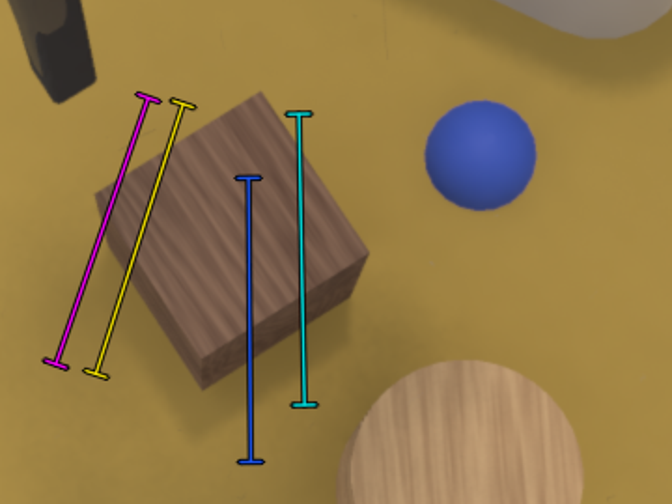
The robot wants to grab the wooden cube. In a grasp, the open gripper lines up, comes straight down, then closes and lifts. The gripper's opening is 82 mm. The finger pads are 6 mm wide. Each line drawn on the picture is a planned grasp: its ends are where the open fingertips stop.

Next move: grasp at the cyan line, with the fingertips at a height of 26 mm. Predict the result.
It slips out as the fingers close.
